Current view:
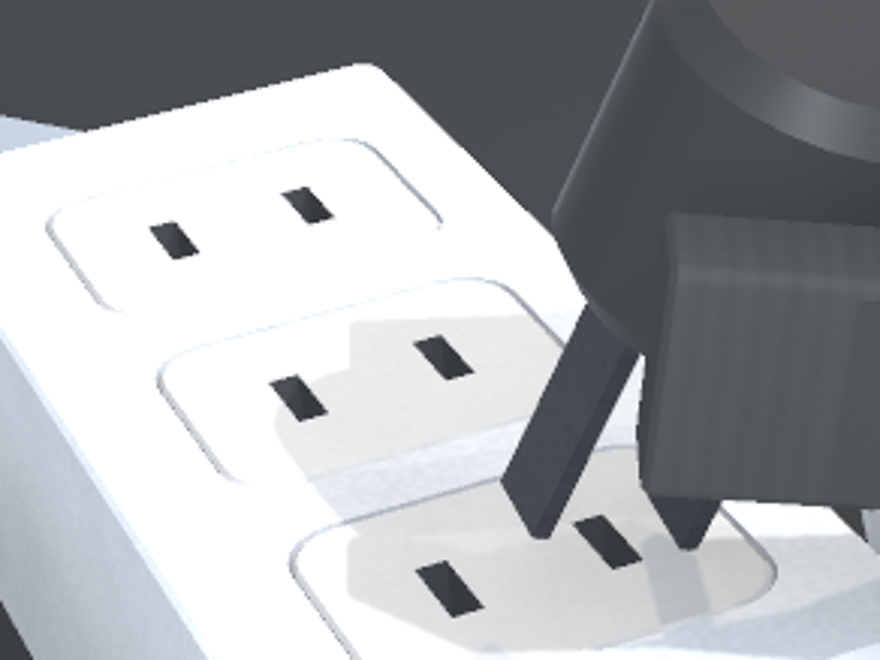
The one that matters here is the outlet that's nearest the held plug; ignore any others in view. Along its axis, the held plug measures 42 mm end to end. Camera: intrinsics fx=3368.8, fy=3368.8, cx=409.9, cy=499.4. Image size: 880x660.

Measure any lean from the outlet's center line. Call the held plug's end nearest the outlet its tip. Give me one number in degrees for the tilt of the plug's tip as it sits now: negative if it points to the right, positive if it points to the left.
+26°
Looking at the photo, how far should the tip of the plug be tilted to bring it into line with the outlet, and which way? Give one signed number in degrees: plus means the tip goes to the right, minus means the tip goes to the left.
26°
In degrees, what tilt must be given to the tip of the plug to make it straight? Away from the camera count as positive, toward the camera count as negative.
-3°
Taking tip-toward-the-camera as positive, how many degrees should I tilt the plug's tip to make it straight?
3 degrees
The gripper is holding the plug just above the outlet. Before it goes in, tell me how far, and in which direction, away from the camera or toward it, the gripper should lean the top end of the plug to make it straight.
3 degrees, away from the camera
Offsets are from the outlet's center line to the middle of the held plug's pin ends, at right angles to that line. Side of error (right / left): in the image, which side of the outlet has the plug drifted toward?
Right
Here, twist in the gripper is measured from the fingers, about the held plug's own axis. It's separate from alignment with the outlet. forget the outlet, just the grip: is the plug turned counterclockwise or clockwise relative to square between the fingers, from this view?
counterclockwise
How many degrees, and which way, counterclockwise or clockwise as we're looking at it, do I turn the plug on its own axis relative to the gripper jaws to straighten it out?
22 degrees clockwise
